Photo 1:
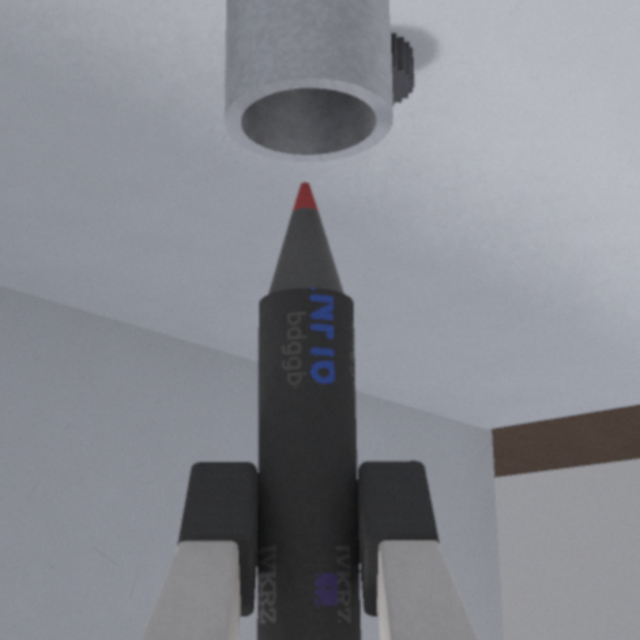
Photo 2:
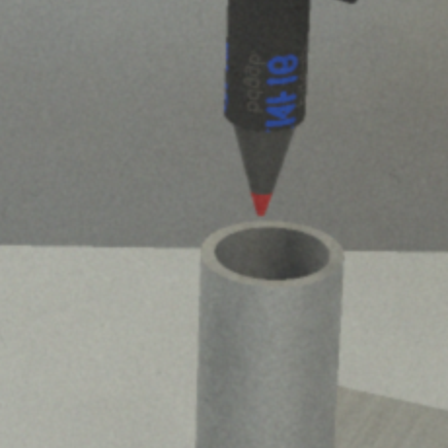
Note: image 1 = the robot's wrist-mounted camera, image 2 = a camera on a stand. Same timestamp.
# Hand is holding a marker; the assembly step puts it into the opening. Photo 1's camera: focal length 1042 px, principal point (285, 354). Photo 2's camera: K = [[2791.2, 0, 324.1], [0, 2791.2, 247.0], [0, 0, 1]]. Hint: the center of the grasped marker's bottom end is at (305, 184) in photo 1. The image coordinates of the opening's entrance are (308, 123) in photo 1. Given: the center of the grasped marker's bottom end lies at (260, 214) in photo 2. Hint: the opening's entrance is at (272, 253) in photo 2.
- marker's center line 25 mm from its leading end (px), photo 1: (306, 328)
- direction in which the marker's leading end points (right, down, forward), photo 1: [0.00, -0.96, 0.28]
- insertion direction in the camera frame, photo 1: [0.00, -0.96, 0.28]
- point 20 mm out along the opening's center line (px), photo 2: (276, 159)
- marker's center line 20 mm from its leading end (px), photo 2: (264, 118)
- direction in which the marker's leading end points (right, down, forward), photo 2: [-0.05, 0.89, 0.46]
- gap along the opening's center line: 9.3 mm
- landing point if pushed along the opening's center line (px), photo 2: (259, 257)
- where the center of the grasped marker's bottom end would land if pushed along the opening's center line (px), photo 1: (304, 133)
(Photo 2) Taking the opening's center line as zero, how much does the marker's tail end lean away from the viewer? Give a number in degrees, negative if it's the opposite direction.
0
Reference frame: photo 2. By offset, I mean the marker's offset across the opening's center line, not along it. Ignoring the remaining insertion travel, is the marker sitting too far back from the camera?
No.
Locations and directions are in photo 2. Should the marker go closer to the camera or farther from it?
Farther
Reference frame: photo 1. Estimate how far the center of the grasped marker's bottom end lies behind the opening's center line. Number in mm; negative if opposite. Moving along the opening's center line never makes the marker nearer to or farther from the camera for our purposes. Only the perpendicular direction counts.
+3.3
